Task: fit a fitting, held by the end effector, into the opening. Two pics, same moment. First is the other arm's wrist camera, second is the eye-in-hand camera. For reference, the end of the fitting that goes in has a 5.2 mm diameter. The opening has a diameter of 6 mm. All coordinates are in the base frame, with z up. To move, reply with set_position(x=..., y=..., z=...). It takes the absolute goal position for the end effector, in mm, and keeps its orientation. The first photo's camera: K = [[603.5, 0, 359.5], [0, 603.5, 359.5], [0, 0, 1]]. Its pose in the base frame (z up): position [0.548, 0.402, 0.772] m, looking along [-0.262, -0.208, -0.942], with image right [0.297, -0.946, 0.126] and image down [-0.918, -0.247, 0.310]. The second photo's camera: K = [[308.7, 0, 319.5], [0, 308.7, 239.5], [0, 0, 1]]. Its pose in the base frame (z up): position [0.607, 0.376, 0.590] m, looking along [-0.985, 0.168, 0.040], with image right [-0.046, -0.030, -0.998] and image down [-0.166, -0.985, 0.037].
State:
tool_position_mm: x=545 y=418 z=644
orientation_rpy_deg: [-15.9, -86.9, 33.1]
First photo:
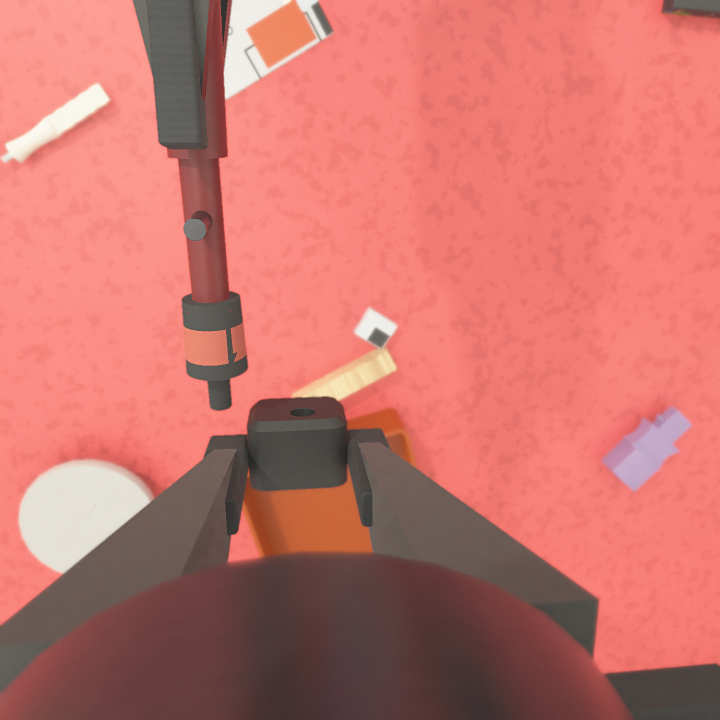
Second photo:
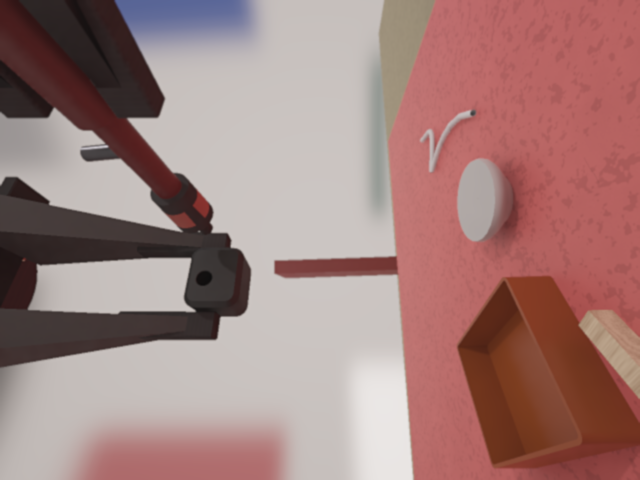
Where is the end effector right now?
x=545 y=418 z=644
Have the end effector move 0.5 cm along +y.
set_position(x=545, y=423, z=644)
